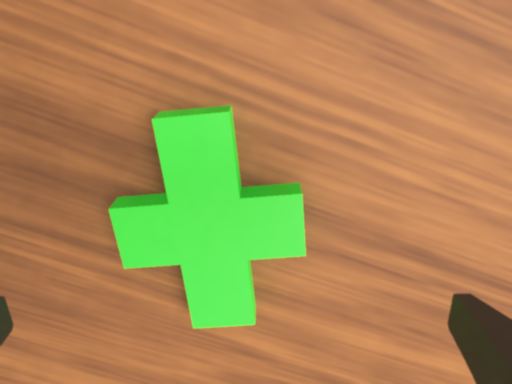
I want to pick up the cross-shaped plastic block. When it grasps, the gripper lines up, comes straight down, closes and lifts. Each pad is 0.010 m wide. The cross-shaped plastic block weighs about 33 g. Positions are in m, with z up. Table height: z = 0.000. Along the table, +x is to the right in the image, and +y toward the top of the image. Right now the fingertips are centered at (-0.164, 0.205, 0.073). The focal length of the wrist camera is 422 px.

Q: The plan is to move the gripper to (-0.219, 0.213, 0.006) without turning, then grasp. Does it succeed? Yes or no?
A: No

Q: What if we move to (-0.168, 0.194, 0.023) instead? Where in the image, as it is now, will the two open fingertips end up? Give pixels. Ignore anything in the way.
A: (84, 240) and (373, 238)
